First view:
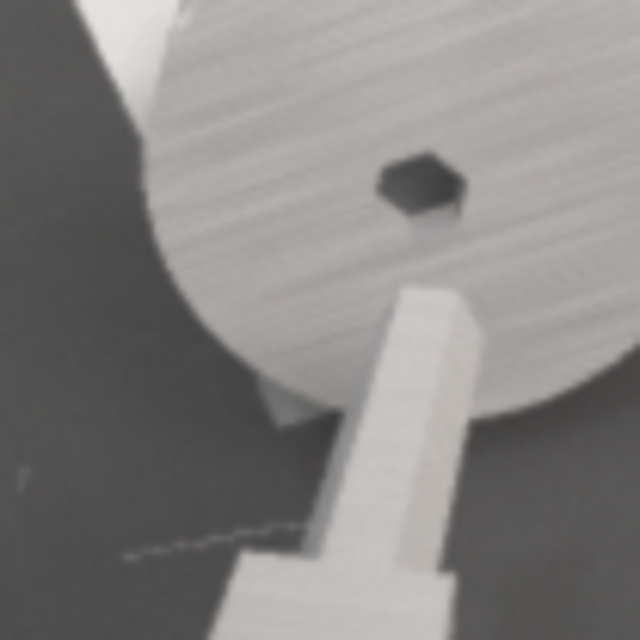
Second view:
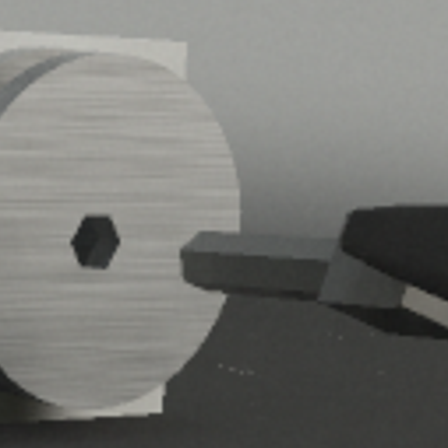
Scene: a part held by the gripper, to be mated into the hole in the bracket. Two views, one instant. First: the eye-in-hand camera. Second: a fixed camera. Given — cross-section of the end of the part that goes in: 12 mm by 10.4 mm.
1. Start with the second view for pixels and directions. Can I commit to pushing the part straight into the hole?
Not yet. Swing the part's tail end 3° down in the image and 9° away from the camera, pivoting on its leading end. Turn it 21° counterclockwise, as seen from its tail end. Then slide it straight in.
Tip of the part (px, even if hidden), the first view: [428, 329]
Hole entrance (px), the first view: [419, 197]
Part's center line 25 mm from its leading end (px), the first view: [396, 453]
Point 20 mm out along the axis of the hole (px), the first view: [426, 272]
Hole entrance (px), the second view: [95, 242]
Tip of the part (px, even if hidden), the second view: [202, 261]
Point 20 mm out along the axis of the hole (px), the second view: [159, 253]
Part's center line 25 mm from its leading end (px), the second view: [275, 266]
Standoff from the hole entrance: 33 mm
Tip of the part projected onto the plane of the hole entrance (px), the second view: [94, 242]
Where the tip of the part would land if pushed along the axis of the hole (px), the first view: [418, 197]
